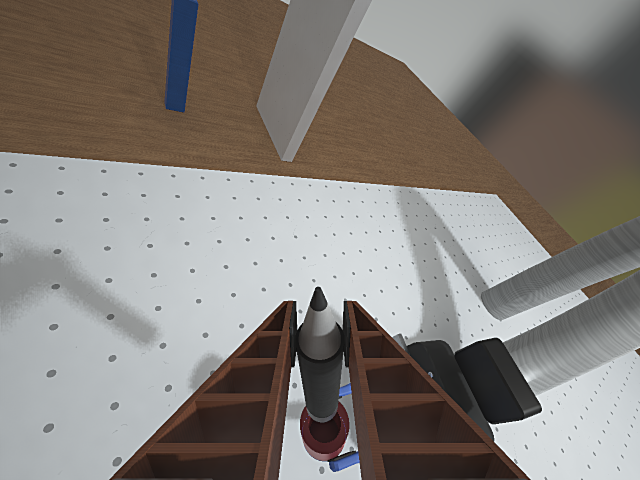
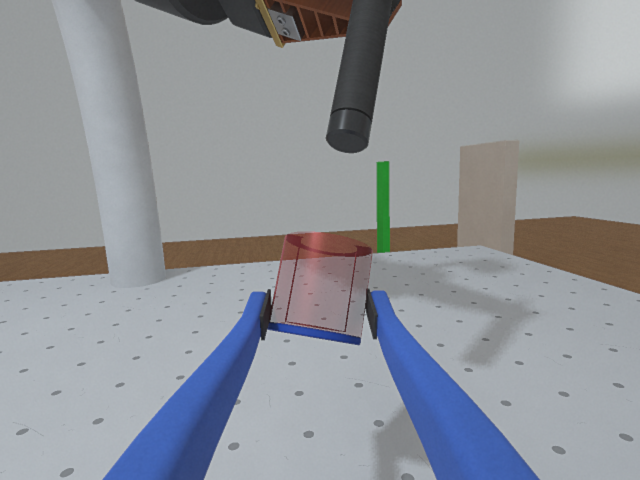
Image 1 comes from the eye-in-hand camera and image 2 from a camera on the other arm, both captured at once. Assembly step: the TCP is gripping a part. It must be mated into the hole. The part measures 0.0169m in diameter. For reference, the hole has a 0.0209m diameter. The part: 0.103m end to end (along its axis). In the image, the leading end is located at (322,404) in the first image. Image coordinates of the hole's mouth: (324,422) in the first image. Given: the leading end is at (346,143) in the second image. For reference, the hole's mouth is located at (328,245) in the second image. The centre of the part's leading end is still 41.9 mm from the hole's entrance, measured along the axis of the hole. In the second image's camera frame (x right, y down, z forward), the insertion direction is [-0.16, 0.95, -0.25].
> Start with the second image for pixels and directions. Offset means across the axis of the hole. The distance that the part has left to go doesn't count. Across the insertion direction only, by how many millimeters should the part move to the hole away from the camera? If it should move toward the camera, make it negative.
-1.8 mm

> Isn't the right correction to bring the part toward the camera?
Yes

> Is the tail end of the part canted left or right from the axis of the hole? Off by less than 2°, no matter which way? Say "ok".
ok

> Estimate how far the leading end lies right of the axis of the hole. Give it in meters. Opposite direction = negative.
0.0005
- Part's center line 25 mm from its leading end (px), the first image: (321,388)
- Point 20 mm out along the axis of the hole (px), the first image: (324,414)
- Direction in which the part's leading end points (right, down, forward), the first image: [0.02, 0.72, 0.70]
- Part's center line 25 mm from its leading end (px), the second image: (356,89)
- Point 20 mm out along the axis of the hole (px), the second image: (337,193)
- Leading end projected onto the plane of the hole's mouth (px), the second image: (329,246)
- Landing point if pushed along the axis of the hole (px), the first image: (321,422)

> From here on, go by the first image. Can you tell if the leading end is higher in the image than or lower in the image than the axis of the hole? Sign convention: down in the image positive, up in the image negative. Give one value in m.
0.0000

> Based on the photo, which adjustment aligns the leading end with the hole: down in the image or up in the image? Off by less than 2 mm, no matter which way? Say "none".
none
